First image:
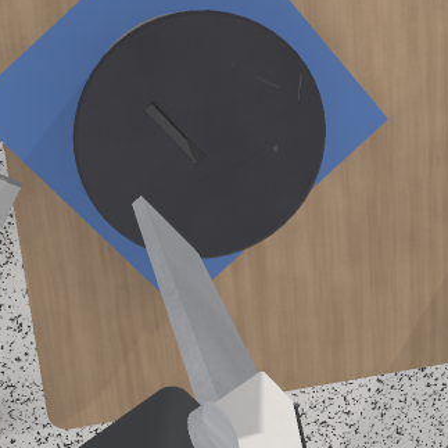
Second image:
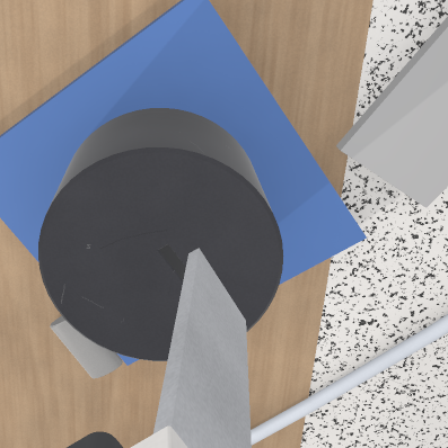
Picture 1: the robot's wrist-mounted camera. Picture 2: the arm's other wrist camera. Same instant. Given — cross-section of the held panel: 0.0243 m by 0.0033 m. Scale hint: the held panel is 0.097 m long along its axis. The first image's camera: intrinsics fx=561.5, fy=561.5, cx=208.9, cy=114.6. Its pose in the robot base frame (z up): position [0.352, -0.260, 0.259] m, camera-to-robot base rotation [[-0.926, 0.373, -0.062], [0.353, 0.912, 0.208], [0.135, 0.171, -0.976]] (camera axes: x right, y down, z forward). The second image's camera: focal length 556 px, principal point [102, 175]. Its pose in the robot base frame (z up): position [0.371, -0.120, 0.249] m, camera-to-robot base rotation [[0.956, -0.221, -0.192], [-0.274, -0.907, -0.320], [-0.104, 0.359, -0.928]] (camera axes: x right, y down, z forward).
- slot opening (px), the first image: [175, 133]
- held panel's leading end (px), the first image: [165, 228]
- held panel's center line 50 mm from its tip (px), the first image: [216, 348]
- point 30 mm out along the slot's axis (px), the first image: [183, 155]
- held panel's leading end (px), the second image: [217, 286]
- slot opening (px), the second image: [184, 274]
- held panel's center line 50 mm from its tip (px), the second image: [210, 404]
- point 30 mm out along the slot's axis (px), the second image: [187, 327]
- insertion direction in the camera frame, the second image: [0.10, -0.36, 0.93]
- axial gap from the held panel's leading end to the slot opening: 35.8 mm
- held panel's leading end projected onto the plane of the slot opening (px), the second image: [207, 228]
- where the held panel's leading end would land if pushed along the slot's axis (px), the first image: [159, 189]

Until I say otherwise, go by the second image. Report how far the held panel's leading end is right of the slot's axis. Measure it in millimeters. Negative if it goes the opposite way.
9.6

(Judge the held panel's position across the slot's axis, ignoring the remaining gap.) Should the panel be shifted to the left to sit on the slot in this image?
Yes

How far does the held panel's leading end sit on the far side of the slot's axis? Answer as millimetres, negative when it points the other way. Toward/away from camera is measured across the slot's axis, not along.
-16.8

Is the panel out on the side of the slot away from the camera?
No

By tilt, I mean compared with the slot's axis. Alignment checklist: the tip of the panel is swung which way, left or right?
right

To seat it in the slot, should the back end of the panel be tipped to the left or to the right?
right

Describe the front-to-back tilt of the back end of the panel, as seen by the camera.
Leaning toward the camera

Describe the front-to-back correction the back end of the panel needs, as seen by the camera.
Leaning away from the camera

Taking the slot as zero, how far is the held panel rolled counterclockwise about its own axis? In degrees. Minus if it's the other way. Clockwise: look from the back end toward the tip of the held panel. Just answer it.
-2

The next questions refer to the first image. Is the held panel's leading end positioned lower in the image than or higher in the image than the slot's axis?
lower

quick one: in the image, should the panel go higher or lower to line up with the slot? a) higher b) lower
a

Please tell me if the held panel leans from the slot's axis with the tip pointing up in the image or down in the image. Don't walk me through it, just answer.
up

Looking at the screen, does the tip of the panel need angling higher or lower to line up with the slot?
Lower
